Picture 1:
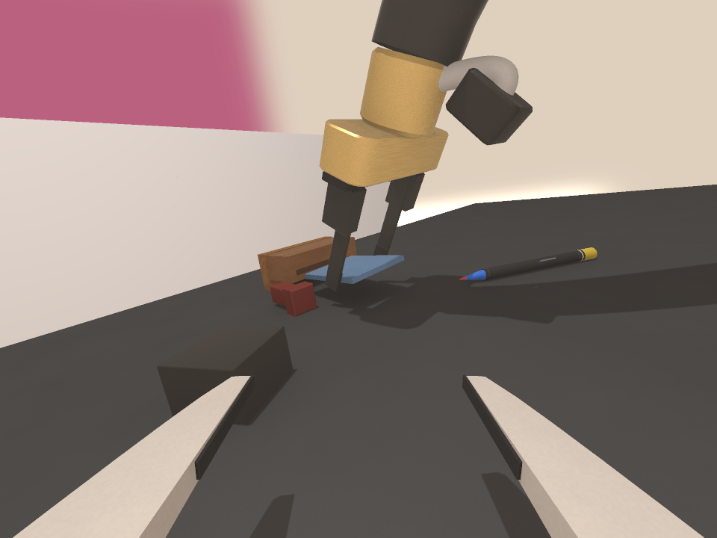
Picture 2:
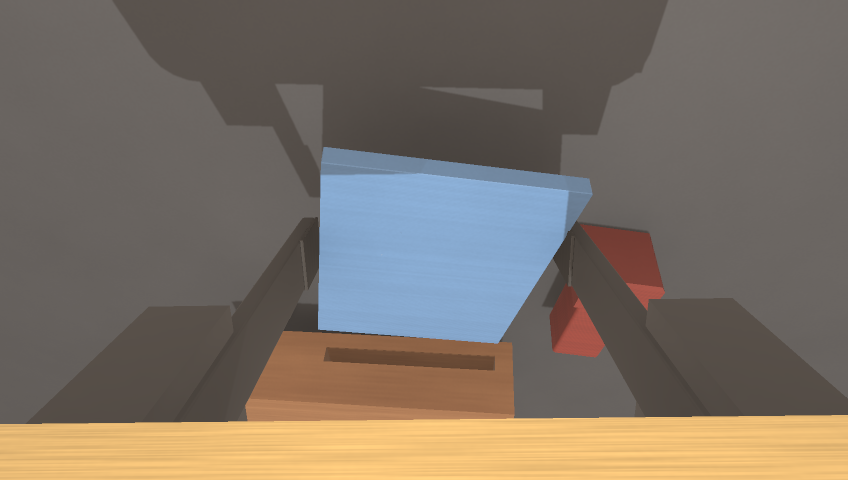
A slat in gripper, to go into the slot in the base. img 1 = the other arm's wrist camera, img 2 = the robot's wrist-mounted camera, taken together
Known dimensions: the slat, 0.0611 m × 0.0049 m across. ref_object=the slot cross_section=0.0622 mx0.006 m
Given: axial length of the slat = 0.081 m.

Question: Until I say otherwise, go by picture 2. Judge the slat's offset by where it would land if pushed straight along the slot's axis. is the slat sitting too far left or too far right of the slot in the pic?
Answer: too far right
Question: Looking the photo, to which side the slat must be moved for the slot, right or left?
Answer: Left
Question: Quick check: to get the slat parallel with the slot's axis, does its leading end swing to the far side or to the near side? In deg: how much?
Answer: near side, 6.9°
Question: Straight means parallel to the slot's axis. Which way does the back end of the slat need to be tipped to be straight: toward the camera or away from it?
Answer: The back end needs to be tipped away from the camera.
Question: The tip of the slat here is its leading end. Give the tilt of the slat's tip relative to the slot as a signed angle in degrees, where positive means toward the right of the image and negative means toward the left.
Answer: -10.2°
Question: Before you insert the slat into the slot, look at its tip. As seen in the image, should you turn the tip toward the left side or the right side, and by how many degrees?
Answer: The right side, 10.2 degrees
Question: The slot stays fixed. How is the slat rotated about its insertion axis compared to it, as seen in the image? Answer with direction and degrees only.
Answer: counterclockwise 4.3 degrees
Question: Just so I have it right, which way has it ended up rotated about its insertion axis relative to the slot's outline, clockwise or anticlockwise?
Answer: Anticlockwise
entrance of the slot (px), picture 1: (318, 265)
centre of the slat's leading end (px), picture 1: (329, 266)
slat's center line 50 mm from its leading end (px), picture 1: (357, 267)
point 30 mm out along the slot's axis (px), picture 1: (337, 266)
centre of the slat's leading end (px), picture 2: (409, 330)
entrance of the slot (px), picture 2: (409, 358)
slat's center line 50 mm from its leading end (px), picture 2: (436, 248)
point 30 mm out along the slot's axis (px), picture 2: (404, 312)
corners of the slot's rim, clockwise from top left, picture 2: (326, 346), (494, 355), (495, 370), (323, 361)
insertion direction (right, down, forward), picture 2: [0.03, 0.66, 0.75]
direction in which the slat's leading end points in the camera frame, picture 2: [-0.16, 0.58, 0.80]
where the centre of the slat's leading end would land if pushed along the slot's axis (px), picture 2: (412, 357)
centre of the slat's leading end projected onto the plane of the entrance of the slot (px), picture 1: (317, 265)
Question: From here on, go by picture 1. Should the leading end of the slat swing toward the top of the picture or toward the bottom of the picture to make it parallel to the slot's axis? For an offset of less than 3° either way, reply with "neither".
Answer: neither
